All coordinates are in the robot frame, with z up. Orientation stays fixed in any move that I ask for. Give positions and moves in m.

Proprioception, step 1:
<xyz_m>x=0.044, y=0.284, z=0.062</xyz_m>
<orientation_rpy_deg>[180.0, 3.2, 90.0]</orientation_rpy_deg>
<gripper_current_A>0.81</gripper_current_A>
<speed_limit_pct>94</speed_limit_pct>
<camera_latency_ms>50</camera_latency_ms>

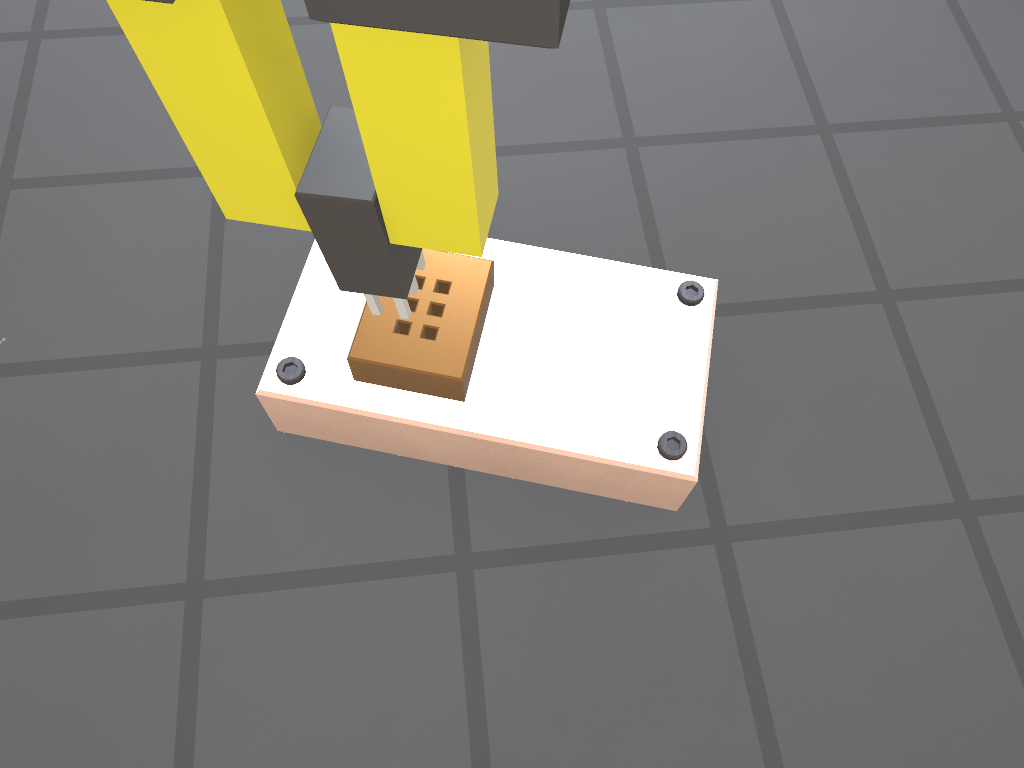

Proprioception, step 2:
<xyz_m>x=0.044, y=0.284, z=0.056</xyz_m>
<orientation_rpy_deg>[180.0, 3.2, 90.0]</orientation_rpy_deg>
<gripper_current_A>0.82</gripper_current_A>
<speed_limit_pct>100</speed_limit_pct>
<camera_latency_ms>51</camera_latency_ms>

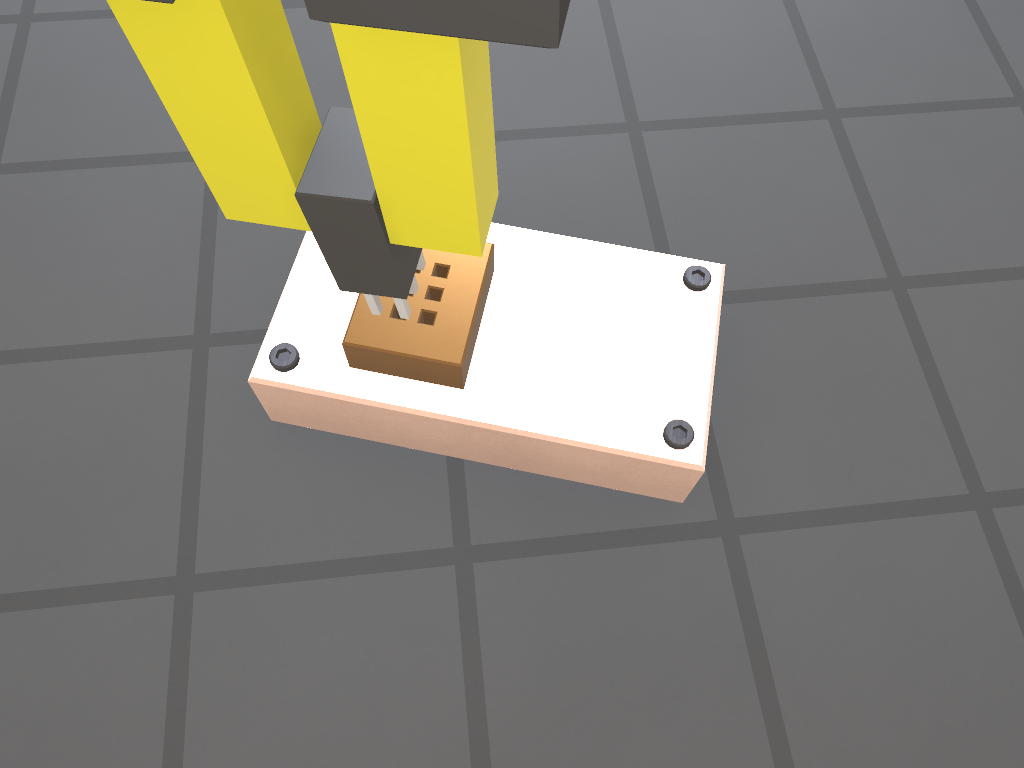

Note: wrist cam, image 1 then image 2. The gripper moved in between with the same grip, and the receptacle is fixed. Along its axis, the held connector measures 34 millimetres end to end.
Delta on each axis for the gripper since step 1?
x=0.000, y=0.000, z=-0.006
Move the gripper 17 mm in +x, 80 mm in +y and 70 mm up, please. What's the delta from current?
x=0.017, y=0.080, z=0.070
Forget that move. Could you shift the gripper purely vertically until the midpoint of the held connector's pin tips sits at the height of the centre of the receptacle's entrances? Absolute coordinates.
x=0.044, y=0.284, z=0.052
